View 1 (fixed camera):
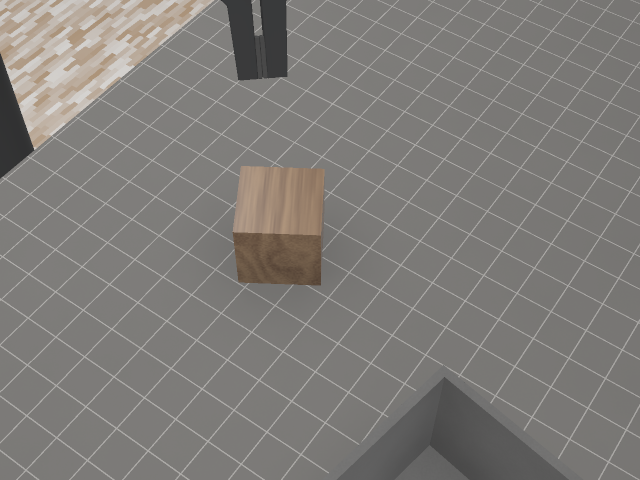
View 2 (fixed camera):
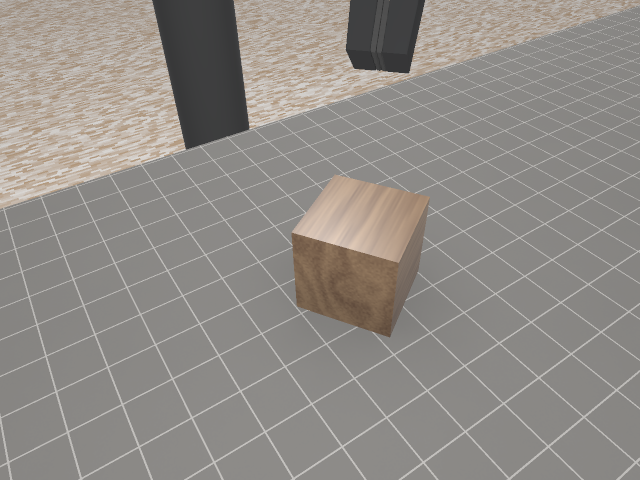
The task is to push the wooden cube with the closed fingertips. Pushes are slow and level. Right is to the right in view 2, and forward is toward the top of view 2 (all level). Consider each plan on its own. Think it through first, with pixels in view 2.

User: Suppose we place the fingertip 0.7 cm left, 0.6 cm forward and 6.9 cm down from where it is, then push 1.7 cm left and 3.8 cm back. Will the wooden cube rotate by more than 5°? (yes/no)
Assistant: Center of mass: (361, 253)
Path: (355, 199) to (319, 253)
Looking along the push, its line passes 1.8 cm right of the center of mass.
Pushing on the right turns it counterclockwise.
Answer: yes

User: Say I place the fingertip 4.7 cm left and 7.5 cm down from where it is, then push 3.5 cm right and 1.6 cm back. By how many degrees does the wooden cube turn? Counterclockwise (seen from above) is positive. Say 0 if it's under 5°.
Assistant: Center of mass: (361, 253)
Path: (271, 217) to (346, 238)
Looking along the push, its line passes 1.8 cm left of the center of mass.
Pushing on the left turns it clockwise.
Answer: -23

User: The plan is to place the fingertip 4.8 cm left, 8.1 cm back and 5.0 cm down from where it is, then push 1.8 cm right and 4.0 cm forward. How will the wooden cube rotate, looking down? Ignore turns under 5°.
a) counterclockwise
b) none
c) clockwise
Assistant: Center of mass: (361, 253)
Path: (244, 312) to (303, 231)
Looking along the push, its line passes 2.0 cm left of the center of mass.
Pushing on the left turns it clockwise.
Answer: c
